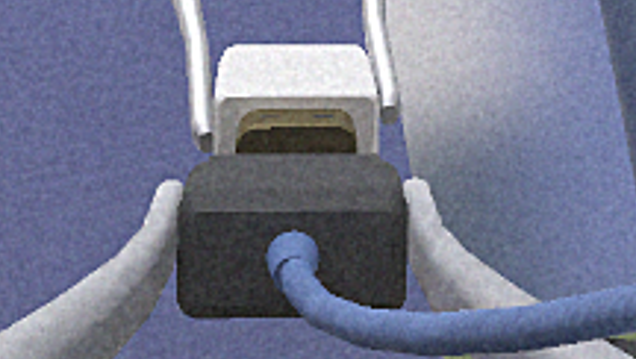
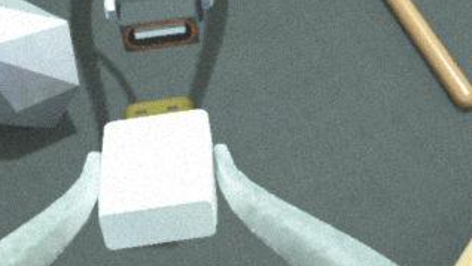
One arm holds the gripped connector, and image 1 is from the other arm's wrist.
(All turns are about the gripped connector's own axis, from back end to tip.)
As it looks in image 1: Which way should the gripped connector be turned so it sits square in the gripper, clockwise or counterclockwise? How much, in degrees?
counterclockwise, 8 deg
